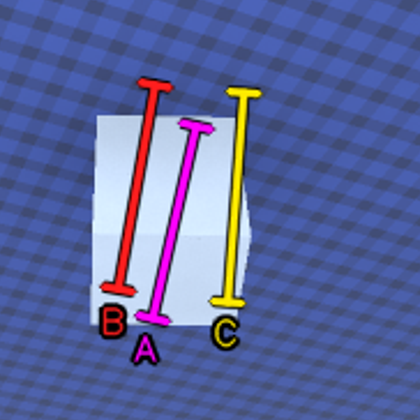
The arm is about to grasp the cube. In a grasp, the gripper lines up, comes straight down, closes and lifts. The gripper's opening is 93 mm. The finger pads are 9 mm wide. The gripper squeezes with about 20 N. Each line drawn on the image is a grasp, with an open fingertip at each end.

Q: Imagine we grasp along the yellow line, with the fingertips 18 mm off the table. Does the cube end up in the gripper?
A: Yes
